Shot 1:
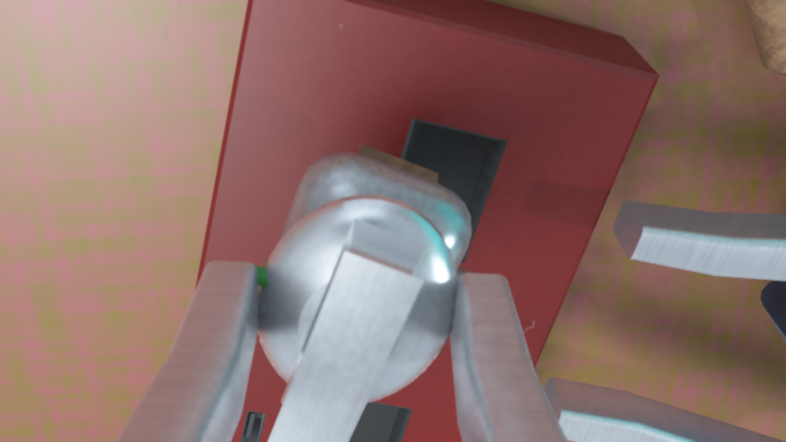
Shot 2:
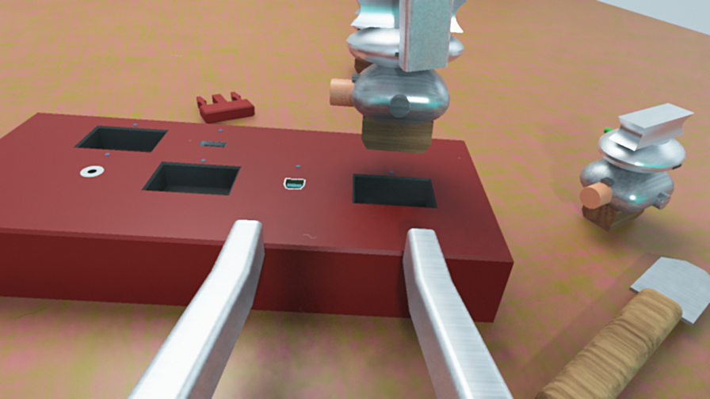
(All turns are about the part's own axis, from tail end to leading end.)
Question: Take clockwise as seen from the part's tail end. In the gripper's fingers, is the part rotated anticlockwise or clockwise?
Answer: clockwise

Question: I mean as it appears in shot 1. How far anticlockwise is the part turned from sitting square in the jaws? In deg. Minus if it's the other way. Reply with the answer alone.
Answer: -17

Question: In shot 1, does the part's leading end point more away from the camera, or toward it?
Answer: away

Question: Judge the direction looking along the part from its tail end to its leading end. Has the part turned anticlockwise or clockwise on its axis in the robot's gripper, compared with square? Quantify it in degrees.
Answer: 17° clockwise

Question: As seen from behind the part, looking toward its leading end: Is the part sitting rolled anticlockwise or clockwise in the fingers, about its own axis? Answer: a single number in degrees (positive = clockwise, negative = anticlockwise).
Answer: 17
